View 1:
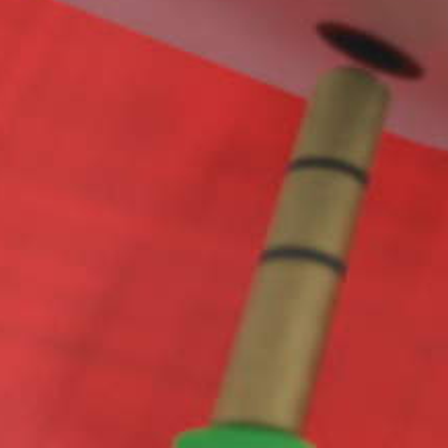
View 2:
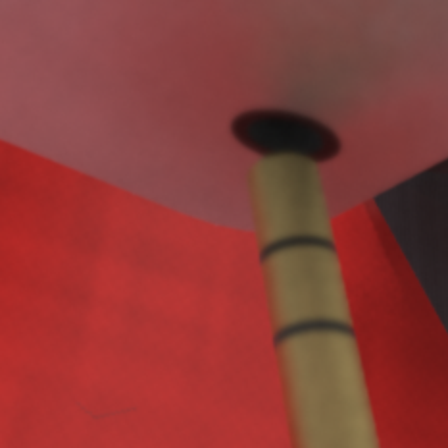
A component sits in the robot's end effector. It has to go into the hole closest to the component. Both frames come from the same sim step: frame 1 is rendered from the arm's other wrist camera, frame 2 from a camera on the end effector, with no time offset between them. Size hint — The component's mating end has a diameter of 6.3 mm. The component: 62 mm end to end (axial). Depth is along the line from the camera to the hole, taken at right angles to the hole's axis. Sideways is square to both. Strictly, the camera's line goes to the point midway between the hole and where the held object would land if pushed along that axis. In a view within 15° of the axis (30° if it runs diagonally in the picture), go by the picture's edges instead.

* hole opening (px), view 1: (370, 51)
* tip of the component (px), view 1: (355, 81)
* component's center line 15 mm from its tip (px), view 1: (309, 246)
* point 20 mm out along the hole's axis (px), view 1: (250, 273)
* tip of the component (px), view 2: (280, 165)
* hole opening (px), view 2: (284, 136)
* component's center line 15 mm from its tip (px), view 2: (310, 319)
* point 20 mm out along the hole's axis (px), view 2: (241, 344)
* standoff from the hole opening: 2.9 mm
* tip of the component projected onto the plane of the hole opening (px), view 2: (286, 137)
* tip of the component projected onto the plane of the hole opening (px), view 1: (371, 52)
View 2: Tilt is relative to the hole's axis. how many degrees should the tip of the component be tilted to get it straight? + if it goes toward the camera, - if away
+8°
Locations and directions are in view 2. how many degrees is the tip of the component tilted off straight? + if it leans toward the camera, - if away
-8°
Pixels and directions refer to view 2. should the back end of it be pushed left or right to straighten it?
left
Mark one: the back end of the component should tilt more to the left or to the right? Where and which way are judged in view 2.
left
